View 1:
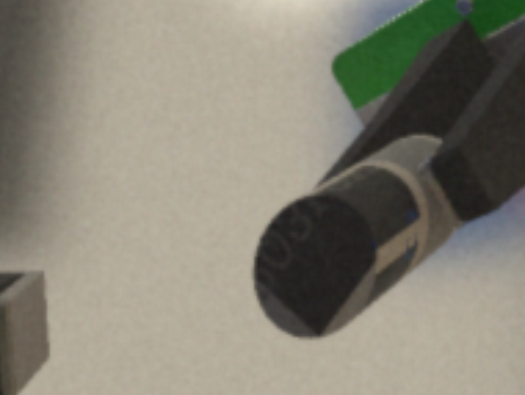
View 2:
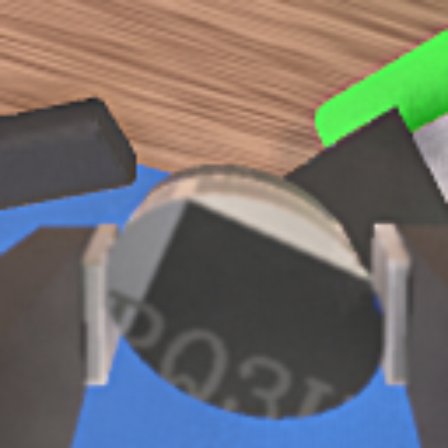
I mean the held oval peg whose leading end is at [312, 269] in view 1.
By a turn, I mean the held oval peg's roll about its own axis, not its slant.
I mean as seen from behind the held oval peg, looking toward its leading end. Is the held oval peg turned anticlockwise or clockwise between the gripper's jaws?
clockwise
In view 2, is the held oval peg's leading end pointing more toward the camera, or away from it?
away
